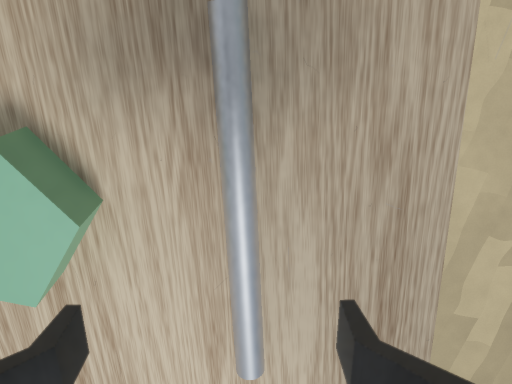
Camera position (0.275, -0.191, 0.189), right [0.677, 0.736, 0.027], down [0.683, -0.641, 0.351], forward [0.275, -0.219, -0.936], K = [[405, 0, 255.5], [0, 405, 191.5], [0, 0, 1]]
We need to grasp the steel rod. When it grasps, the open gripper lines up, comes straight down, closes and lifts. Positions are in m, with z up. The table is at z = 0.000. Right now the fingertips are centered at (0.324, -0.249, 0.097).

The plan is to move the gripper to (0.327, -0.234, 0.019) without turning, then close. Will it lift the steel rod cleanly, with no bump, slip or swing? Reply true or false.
false

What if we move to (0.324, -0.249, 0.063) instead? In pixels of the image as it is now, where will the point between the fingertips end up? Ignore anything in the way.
(219, 264)

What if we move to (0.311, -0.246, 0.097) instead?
(185, 293)

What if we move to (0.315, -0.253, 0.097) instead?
(180, 316)

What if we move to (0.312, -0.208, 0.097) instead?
(299, 204)

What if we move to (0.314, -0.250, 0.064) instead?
(199, 249)

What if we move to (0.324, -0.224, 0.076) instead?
(274, 237)

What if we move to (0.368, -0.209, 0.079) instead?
(399, 302)
